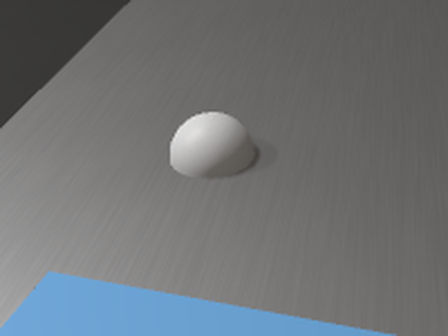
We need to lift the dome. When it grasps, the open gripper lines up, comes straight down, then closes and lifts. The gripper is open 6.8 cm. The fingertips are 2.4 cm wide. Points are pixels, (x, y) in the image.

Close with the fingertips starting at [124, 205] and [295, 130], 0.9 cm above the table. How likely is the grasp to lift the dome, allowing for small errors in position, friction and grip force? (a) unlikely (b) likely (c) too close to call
a
